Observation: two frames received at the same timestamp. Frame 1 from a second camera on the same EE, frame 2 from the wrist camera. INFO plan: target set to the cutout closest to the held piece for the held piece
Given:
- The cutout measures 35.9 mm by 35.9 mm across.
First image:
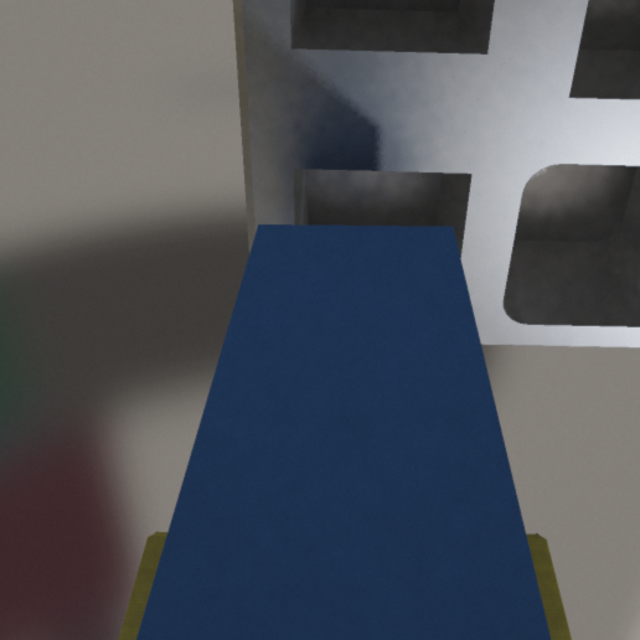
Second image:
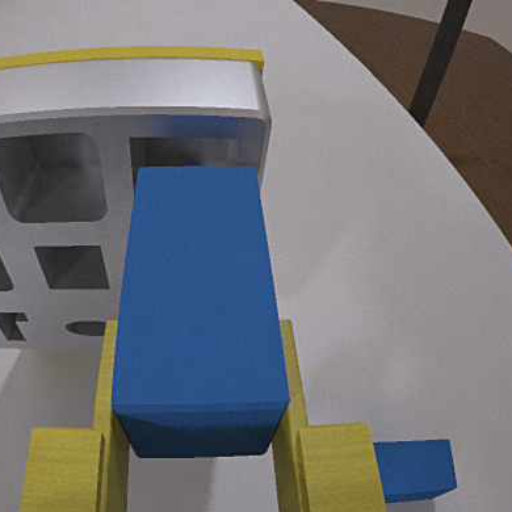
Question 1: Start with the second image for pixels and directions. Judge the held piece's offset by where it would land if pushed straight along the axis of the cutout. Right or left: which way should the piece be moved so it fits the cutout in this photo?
left
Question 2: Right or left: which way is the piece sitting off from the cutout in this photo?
right
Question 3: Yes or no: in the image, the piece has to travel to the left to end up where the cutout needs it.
Yes
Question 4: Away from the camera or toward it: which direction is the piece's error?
Toward the camera.
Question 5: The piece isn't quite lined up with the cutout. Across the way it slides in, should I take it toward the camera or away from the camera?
away
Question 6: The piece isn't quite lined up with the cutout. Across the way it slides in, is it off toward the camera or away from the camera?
toward
